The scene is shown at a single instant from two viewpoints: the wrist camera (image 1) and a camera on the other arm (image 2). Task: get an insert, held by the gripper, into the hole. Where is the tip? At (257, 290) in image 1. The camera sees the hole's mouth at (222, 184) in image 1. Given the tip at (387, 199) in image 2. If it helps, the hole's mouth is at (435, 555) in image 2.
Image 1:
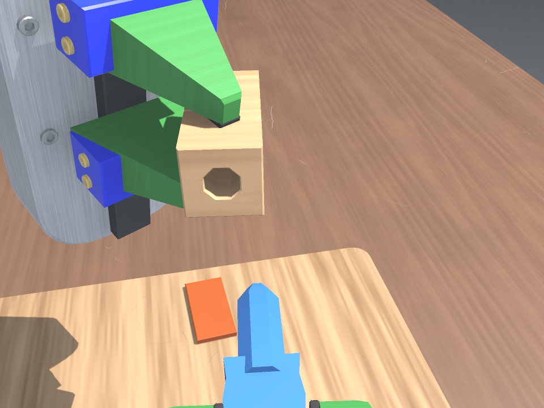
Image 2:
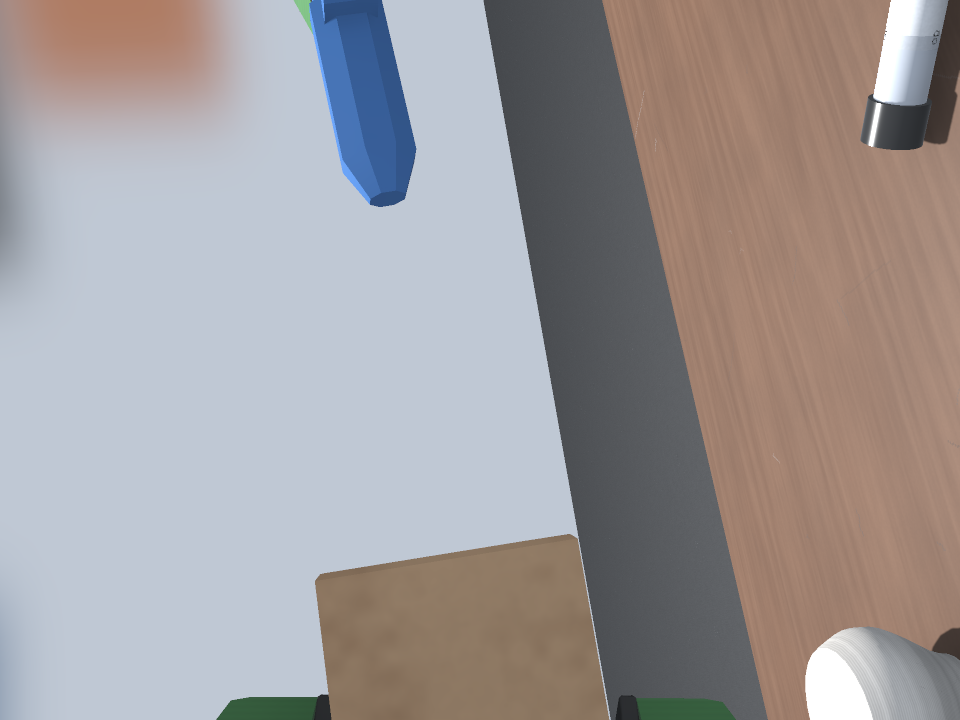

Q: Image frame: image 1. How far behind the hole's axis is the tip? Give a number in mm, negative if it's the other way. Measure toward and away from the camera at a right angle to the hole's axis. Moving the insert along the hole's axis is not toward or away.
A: 0.6

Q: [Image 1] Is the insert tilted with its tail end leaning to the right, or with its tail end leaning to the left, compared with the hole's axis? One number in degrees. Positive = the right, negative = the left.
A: 1.1

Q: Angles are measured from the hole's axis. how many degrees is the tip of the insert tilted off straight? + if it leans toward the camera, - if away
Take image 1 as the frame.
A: -3.9°

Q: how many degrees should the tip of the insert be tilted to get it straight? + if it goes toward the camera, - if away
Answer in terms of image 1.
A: +3.9°

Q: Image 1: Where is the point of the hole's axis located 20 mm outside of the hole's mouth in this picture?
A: (218, 240)

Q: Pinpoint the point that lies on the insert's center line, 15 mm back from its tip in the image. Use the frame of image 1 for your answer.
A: (261, 355)

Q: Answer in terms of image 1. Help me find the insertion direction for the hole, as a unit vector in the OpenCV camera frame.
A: [-0.04, -0.58, 0.82]

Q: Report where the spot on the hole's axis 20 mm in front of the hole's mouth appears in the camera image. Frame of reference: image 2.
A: (400, 312)

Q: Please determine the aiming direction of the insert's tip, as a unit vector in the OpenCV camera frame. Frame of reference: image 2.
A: [0.22, 0.95, -0.20]

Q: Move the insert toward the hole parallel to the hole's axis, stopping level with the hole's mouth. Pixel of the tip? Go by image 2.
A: (440, 554)

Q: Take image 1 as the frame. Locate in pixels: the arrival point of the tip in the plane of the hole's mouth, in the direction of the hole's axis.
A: (254, 187)
